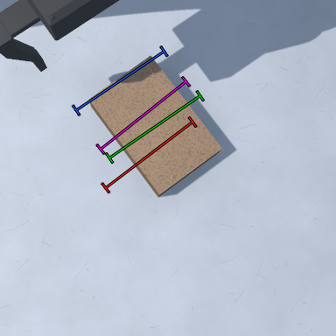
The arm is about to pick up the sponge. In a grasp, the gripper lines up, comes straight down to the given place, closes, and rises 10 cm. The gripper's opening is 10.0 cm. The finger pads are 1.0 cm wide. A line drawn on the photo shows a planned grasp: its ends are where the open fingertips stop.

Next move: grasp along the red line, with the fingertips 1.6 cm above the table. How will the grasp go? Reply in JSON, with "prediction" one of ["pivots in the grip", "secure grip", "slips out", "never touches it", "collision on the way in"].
{"prediction": "collision on the way in"}
